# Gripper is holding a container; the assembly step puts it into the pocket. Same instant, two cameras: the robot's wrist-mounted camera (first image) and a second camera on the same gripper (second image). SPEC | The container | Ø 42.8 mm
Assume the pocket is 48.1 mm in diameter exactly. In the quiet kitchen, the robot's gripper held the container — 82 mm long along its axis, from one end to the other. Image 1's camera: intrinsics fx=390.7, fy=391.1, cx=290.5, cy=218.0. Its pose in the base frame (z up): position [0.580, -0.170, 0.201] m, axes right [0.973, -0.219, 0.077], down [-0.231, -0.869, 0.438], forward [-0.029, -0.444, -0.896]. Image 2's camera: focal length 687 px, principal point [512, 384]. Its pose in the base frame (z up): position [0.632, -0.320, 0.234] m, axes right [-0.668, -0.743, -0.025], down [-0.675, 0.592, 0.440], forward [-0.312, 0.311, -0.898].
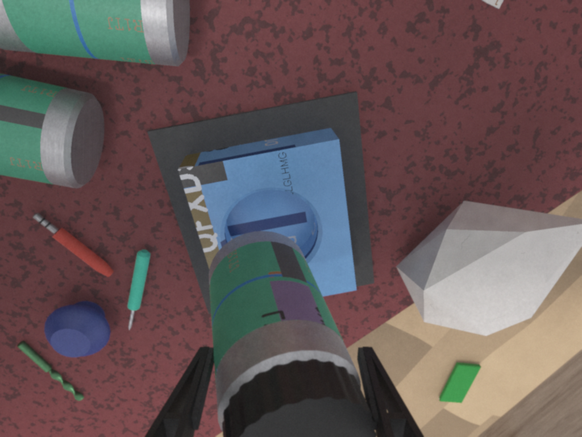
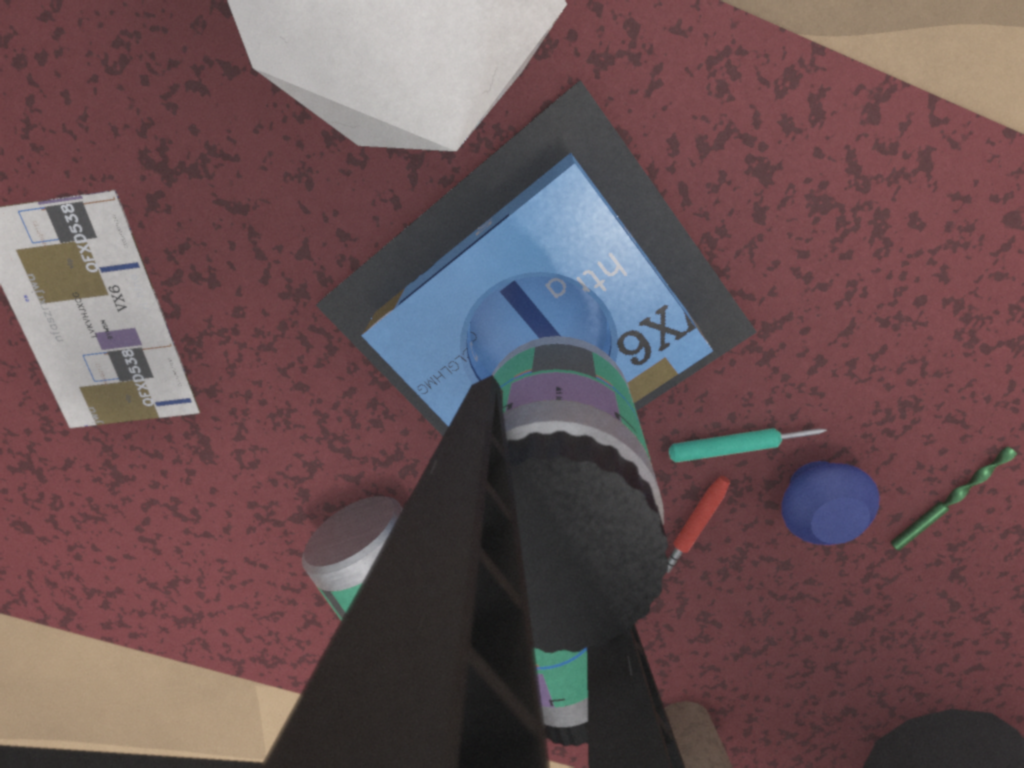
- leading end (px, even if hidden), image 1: [257, 271]
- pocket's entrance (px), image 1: [271, 235]
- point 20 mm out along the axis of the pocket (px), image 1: [273, 255]
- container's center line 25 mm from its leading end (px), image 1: [267, 307]
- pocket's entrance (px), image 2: [538, 348]
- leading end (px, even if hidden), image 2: [557, 405]
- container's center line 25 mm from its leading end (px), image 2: [556, 437]
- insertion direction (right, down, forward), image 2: [0.02, -0.44, 0.90]
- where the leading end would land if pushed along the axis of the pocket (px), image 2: [554, 363]
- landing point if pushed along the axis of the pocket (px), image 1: [257, 238]
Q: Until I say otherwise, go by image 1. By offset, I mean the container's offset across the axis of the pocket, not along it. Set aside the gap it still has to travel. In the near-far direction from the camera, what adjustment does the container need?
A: Move it nearer the camera.
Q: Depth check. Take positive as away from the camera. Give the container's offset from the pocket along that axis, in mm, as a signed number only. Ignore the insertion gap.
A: +2
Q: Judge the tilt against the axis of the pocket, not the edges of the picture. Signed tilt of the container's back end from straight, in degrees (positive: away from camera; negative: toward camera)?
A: +2°
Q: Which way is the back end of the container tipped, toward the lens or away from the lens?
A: Away from the lens
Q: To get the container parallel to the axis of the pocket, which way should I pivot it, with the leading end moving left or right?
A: right
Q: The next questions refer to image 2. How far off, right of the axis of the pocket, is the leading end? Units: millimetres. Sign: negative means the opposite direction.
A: +5
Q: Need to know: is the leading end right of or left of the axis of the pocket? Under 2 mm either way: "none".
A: right
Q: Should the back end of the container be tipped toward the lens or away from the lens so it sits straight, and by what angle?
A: Away from the lens, 8°
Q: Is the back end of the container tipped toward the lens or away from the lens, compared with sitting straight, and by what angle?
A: Toward the lens, 8°
